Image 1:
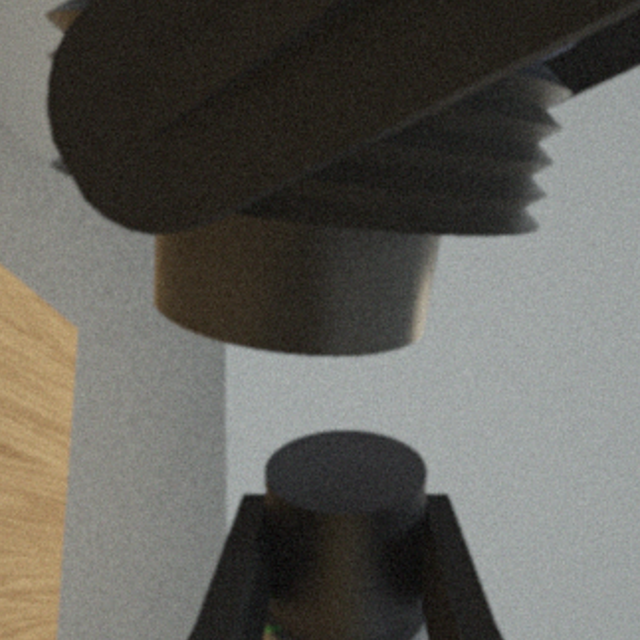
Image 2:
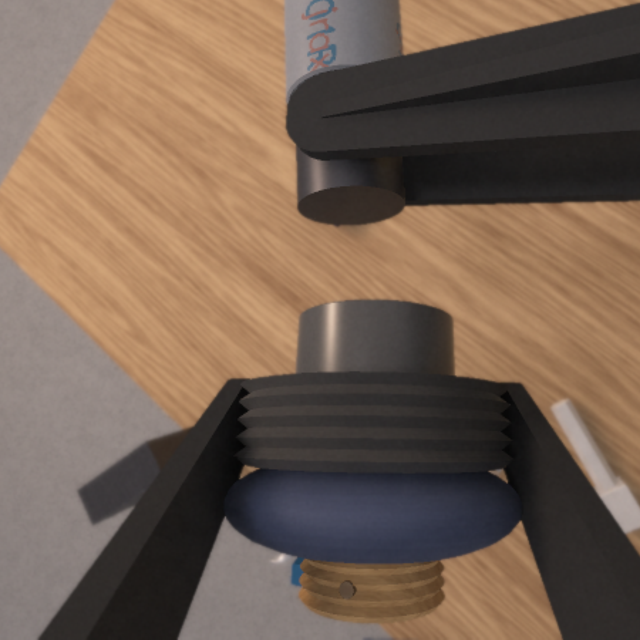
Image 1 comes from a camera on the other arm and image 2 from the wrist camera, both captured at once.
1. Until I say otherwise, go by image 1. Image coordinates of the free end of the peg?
(345, 467)
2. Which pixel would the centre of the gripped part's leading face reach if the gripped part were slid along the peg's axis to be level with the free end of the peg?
(297, 475)
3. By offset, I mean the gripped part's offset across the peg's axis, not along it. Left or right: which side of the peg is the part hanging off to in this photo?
left
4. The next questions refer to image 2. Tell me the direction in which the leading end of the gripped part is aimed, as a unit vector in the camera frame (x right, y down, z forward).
[0.01, -0.95, 0.30]
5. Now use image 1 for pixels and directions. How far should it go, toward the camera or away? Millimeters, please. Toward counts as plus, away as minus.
-2.0 mm
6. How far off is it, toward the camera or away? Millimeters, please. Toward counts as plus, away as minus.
+2.0 mm
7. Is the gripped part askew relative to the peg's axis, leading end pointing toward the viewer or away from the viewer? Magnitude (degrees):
toward, 1 degree
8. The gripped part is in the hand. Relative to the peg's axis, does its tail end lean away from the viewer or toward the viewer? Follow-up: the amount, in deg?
away, 1 degree
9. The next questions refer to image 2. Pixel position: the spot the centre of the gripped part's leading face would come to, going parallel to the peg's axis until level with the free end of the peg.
(370, 216)
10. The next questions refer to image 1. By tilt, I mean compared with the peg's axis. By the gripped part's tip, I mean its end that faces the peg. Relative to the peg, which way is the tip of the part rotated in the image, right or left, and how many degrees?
Left, 8 degrees
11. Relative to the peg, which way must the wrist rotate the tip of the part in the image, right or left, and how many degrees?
Right, 8 degrees
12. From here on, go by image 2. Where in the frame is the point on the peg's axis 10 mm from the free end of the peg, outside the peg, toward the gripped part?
(353, 251)
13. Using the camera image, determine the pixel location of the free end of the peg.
(351, 207)
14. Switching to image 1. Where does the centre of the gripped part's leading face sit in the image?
(292, 310)
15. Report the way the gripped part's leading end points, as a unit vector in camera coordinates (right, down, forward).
[-0.13, 0.92, 0.38]
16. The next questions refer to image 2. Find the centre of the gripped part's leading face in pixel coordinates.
(376, 320)
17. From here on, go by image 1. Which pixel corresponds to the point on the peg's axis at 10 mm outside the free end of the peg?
(345, 406)
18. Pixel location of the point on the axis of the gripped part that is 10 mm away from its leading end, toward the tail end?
(300, 232)
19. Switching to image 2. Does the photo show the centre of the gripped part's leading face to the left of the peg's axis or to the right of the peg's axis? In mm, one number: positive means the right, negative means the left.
4.2
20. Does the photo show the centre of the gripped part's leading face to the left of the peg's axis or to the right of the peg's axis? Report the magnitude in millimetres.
right, 4.2 mm
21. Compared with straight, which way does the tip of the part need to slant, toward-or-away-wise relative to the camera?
Toward the camera
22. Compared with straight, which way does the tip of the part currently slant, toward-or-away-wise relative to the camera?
Away from the camera
